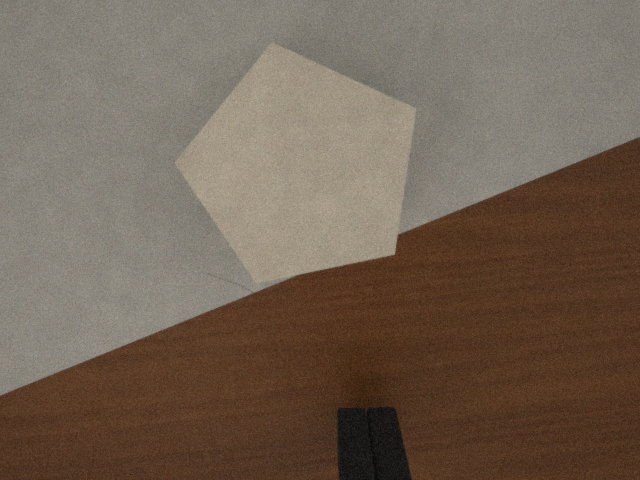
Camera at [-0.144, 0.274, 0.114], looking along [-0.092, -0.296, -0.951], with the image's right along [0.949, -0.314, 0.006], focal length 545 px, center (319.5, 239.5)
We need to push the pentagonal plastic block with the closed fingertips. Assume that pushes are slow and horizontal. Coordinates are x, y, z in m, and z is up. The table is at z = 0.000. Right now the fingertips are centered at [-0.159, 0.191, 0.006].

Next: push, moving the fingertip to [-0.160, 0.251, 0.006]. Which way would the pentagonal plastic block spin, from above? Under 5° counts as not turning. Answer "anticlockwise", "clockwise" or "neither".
clockwise

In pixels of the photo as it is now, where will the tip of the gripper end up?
[277, 198]

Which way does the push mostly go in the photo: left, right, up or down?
up

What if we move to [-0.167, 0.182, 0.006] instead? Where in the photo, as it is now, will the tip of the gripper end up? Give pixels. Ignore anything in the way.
[347, 472]
